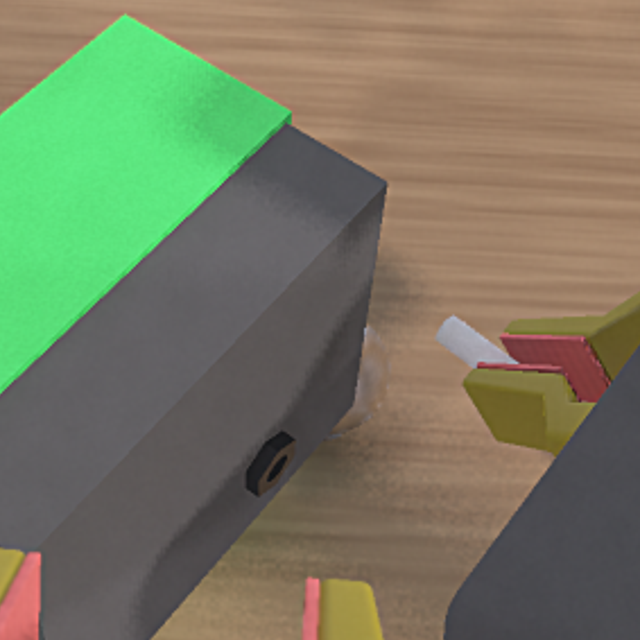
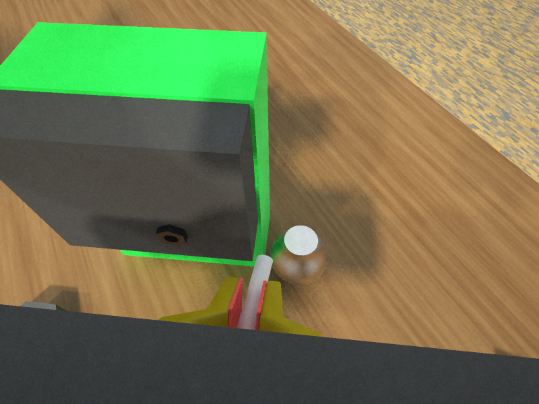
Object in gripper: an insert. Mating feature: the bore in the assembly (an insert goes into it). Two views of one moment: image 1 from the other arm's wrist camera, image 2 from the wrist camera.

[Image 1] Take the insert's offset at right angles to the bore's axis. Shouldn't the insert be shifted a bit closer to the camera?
Yes

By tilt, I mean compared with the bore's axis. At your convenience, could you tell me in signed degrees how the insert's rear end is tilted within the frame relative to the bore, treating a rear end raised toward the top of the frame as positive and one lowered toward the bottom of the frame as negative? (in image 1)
-5°

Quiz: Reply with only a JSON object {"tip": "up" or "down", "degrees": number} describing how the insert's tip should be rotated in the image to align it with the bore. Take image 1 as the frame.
{"tip": "down", "degrees": 5}
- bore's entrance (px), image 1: [277, 468]
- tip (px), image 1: [445, 328]
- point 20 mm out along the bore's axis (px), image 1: [358, 526]
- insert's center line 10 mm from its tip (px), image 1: [483, 356]
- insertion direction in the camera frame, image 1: [-0.78, -0.51, 0.37]
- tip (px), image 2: [265, 259]
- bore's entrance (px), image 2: [171, 238]
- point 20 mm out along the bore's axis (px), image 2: [158, 282]
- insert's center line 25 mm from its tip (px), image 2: [247, 322]
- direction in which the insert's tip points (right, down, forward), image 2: [0.23, -0.78, 0.59]
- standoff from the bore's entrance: 10.5 mm
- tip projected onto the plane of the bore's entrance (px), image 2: [267, 235]
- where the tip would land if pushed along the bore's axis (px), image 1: [403, 302]

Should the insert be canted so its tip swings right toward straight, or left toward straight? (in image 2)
Left

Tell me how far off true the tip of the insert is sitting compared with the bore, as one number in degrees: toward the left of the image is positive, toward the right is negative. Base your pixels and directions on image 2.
-8°
